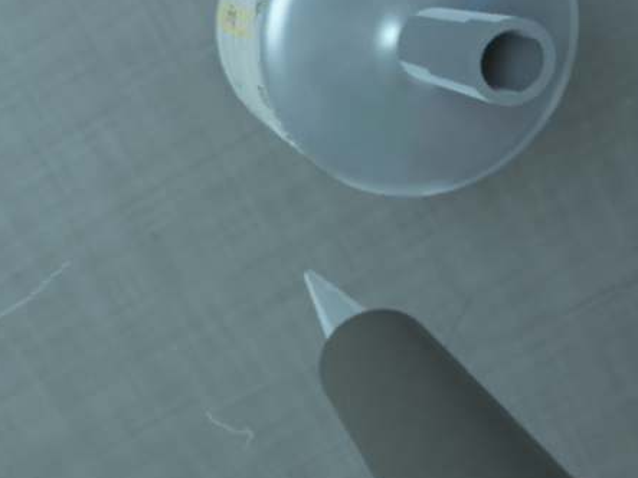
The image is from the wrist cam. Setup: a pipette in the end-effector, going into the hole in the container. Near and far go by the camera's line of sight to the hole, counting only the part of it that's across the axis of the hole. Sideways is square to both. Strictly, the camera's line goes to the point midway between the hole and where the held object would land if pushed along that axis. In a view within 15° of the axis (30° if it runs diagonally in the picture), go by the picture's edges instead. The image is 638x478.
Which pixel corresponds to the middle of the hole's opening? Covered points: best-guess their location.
[512, 62]
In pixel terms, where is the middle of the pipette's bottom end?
[309, 275]
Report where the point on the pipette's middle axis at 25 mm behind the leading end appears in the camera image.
[360, 342]
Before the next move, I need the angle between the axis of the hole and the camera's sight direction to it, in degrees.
26
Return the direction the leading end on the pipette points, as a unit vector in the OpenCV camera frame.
[-0.02, -0.20, 0.98]
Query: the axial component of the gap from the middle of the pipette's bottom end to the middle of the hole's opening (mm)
16.5
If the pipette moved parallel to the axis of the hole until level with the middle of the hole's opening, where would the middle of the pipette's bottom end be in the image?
[283, 240]
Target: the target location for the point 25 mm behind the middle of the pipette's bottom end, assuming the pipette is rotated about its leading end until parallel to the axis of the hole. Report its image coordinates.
[364, 347]
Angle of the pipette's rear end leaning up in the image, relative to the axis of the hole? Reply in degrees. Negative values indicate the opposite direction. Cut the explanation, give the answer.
+1
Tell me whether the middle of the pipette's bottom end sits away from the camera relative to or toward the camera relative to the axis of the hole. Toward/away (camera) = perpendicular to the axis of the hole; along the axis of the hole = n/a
toward
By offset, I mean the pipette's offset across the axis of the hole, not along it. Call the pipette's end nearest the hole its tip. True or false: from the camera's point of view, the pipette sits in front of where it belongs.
True
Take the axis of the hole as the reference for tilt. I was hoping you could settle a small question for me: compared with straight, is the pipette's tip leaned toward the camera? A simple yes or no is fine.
No
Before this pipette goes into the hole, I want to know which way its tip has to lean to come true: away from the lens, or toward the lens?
Toward the lens
